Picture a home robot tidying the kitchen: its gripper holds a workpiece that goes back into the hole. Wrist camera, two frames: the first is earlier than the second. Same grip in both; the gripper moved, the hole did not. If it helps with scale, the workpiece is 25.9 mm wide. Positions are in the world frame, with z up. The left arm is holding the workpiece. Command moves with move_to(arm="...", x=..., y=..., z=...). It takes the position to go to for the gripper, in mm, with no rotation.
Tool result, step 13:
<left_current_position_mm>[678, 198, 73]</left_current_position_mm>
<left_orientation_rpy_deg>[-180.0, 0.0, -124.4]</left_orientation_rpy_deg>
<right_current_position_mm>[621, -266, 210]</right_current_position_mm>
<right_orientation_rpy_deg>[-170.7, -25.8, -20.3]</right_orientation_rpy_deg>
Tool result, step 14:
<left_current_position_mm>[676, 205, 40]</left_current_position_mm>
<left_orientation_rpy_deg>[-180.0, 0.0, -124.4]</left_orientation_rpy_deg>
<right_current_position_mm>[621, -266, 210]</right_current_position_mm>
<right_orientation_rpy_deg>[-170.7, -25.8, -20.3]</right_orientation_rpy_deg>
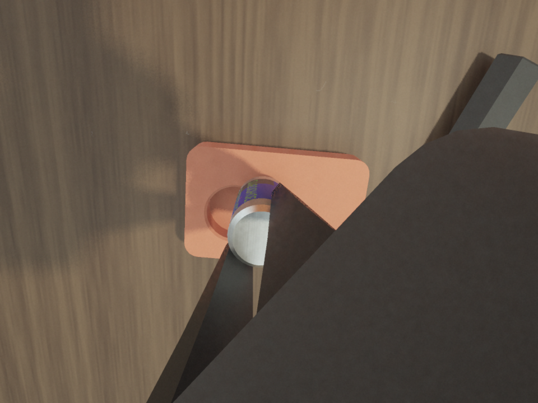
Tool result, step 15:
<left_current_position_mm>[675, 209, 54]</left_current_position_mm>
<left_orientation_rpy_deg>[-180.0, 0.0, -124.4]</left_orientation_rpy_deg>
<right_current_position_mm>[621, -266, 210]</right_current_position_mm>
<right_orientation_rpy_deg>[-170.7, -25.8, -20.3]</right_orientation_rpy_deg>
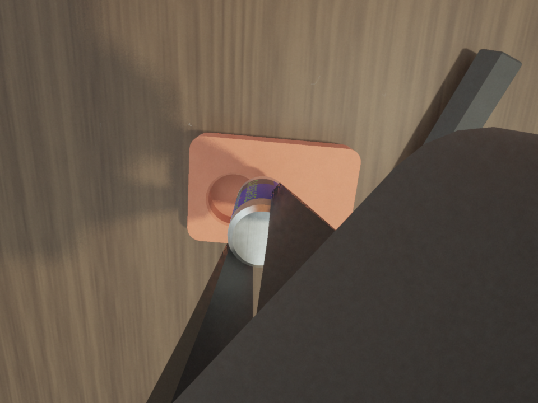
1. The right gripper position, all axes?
[621, -266, 210]
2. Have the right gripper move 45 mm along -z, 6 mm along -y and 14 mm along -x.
move_to(arm="right", x=607, y=-272, z=165)
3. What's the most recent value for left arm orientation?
[-180.0, 0.0, -124.4]
